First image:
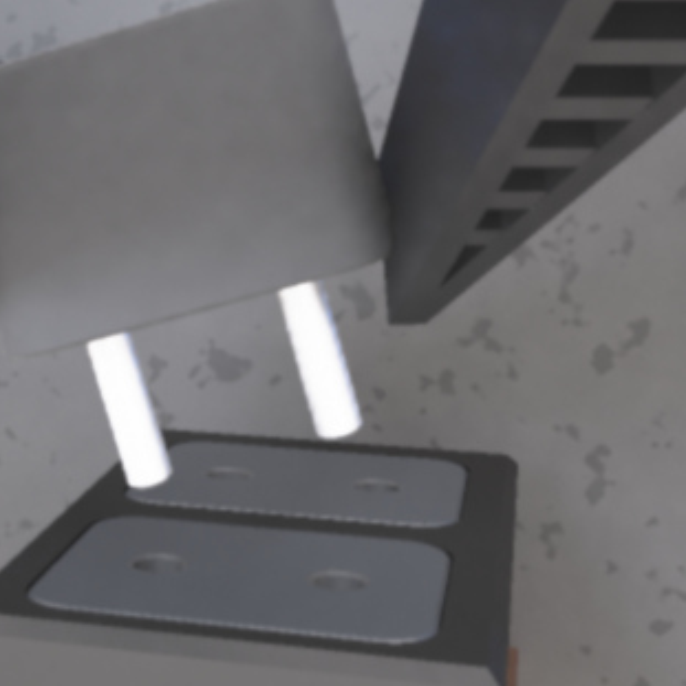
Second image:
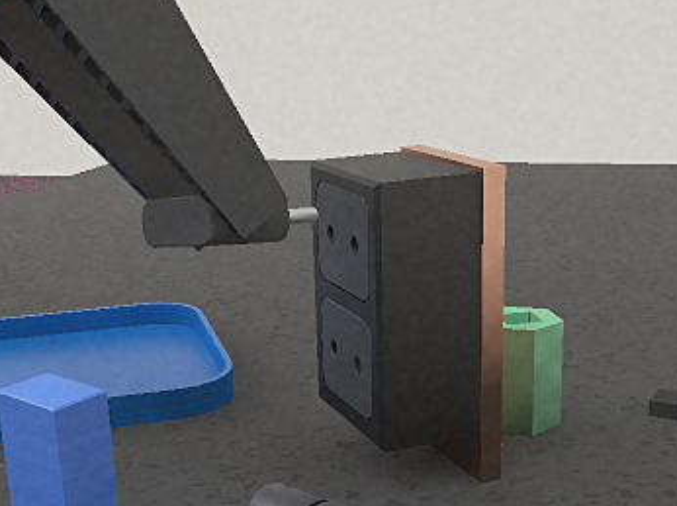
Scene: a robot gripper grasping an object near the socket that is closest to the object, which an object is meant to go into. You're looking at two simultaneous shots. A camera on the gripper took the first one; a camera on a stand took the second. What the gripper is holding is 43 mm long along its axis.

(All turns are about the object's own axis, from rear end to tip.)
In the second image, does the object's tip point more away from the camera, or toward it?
Away

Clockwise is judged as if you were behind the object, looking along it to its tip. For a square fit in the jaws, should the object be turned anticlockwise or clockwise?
Anticlockwise

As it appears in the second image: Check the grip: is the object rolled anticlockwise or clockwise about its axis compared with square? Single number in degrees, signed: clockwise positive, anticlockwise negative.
5

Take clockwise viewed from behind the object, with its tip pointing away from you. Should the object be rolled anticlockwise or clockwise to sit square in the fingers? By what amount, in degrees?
Anticlockwise, 5°
